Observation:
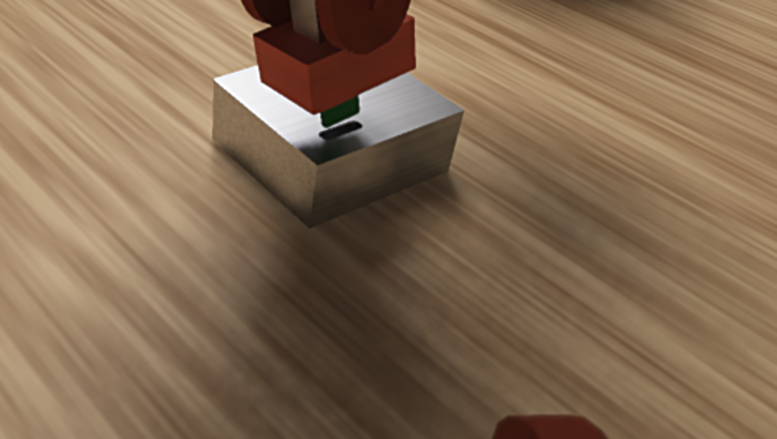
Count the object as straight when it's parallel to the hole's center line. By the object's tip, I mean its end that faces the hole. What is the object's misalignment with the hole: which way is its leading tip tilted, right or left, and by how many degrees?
Right, 12 degrees
